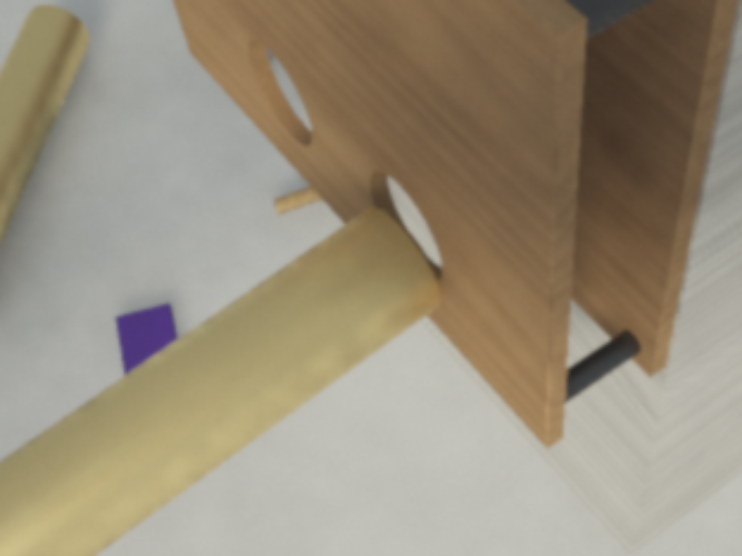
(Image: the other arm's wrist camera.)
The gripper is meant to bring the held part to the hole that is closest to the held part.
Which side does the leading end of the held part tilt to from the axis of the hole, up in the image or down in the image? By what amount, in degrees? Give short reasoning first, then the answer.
Leading end at [407, 255]
50 mm back along its center line: [163, 427]
If it were straight, that would be at [152, 411]
The difference has a component of 20.0 px down in the image
At about 6.3 px/mm, that's 20.0 / 6.3 = 3.2 mm
Its back end leans asin(3.2 / 50) = 4° that way, so its leading end points up in the image
Answer: 4° up
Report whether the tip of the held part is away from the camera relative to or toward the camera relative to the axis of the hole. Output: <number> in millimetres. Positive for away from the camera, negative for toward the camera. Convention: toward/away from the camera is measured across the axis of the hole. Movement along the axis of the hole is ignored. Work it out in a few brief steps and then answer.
Leading end at [407, 255], hole at [405, 227]
Gap along the axis ≈ 2.6 mm
Pushed straight in, it lands at [419, 247]
Its miss has a component of 1.9 px toward the camera
Scale that way ≈ 1.78 px/mm
Offset = 1.9 / 1.78 = 1.1 mm
Answer: -1.1
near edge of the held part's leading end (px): [421, 247]
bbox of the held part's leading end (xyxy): [374, 209, 441, 300]
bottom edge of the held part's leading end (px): [437, 300]
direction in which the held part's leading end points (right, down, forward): [0.77, -0.59, 0.25]
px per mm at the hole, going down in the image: 5.9
